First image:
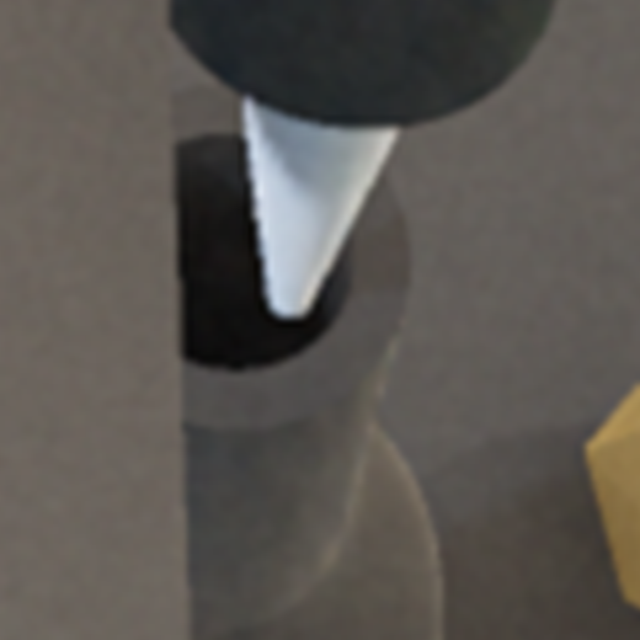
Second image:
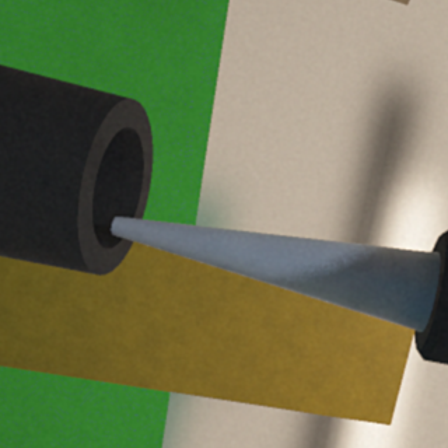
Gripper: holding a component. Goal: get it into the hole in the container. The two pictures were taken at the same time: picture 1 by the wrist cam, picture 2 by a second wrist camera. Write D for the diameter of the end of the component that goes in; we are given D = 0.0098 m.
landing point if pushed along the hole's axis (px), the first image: [289, 298]
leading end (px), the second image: [115, 225]
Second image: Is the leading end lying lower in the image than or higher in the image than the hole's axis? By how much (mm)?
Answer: 4.0 mm lower
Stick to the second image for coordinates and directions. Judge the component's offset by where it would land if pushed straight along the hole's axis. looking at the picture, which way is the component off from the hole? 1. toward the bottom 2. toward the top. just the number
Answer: 1
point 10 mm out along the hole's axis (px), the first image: [239, 164]
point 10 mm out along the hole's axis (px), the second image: [219, 210]
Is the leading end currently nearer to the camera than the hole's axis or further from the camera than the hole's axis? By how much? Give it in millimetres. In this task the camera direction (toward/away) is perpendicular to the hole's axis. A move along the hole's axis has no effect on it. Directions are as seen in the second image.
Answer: 0.4 mm further
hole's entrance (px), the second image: [120, 188]
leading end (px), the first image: [289, 297]
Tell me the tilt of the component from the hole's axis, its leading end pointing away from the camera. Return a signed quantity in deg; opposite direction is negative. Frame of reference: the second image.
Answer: 0
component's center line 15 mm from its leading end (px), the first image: [311, 168]
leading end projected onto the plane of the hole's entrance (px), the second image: [114, 225]
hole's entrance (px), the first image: [230, 248]
